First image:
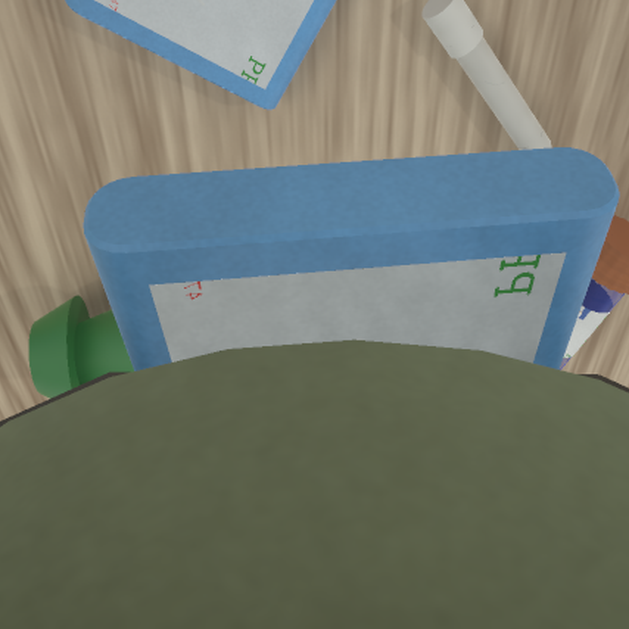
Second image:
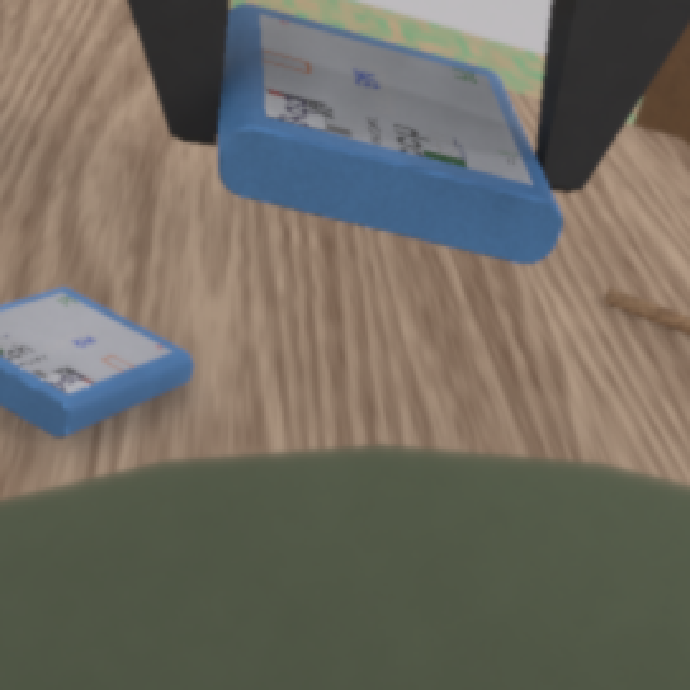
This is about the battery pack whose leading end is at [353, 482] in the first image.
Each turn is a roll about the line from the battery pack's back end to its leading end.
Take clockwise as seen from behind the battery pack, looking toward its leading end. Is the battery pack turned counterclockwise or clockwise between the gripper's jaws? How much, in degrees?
7° counterclockwise
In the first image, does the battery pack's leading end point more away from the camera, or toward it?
away
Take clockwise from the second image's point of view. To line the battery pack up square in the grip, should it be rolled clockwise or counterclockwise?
counterclockwise
